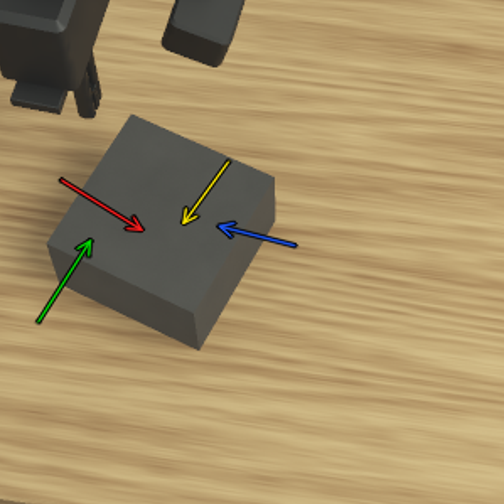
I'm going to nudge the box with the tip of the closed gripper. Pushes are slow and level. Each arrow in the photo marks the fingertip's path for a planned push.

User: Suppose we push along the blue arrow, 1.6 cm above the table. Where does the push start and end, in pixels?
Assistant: From [295, 245] to [219, 226]

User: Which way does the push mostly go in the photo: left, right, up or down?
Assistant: left

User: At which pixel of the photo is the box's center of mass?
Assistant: [164, 231]

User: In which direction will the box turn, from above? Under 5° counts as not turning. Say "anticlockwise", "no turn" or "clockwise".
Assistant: anticlockwise
